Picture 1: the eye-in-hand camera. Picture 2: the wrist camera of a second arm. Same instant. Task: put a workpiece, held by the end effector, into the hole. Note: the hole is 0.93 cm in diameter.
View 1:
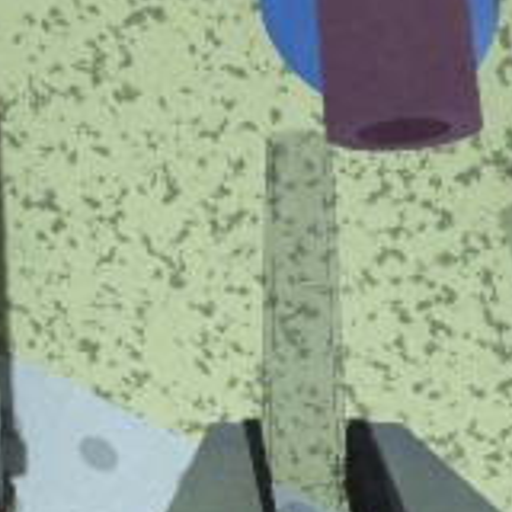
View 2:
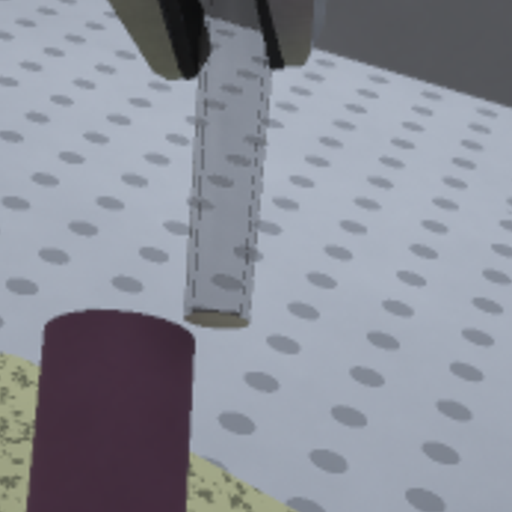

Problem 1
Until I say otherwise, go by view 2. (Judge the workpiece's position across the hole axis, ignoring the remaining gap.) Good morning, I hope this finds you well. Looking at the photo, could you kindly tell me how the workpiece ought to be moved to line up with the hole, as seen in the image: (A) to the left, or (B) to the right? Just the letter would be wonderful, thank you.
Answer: A

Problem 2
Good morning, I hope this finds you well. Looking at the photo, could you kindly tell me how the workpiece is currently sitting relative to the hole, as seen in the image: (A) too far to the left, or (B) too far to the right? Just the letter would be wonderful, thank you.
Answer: B

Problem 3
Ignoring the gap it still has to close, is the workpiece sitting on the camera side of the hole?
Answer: Yes

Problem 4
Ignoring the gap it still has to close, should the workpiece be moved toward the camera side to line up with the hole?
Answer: No

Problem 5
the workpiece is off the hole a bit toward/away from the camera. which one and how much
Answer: toward, 4 mm

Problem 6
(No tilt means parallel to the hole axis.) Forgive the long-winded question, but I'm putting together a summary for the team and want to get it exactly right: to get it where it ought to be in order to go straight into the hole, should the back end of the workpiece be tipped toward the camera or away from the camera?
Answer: Away

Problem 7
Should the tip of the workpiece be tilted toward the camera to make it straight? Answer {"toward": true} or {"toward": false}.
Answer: {"toward": true}

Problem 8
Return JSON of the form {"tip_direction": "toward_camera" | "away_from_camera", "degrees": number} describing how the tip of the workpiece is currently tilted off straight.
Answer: {"tip_direction": "away_from_camera", "degrees": 6}
